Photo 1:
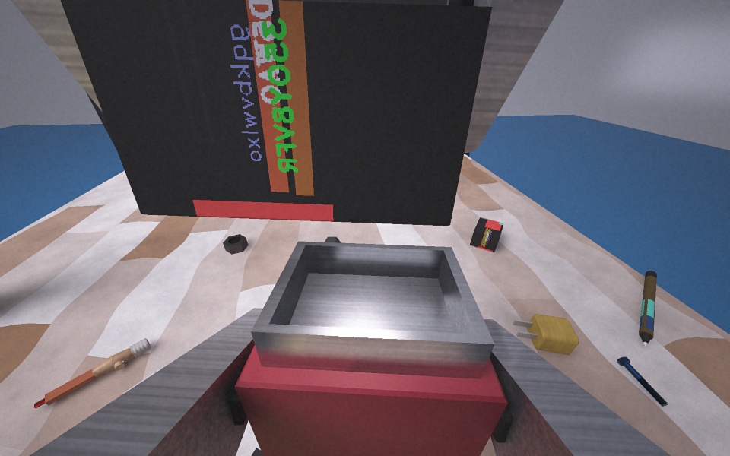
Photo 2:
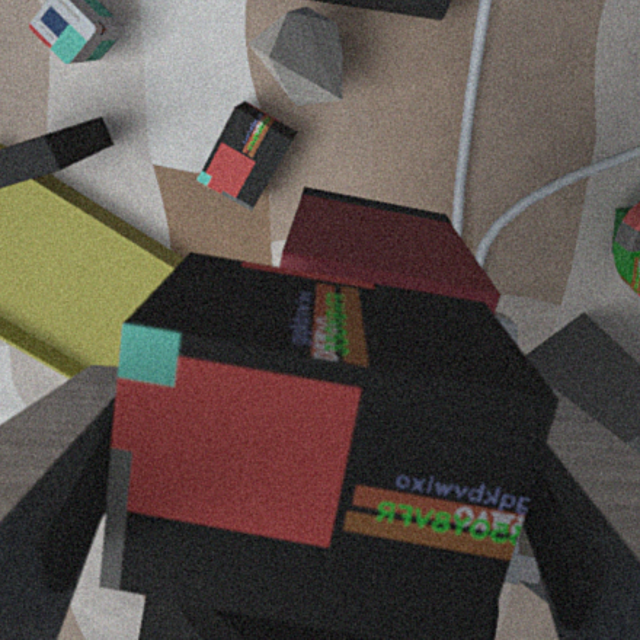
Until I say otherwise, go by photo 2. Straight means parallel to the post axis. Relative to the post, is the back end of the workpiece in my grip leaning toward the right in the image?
Yes
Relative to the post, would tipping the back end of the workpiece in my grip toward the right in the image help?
No
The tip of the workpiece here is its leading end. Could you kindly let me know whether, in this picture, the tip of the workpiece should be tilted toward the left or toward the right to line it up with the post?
The tip should be tilted toward the right.
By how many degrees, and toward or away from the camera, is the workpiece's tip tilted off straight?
3 degrees, away from the camera.
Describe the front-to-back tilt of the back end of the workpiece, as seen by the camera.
Leaning toward the camera
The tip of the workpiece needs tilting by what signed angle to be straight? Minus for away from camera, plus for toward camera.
+3°
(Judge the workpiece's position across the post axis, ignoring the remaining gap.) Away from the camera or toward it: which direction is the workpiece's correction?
Away from the camera.
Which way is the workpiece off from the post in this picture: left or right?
left
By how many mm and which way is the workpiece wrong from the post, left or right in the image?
9.9 mm left
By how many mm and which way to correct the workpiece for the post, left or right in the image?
9.9 mm right
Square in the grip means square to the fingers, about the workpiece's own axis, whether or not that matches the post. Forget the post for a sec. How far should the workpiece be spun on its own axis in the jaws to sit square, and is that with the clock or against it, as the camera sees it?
7 degrees against the clock
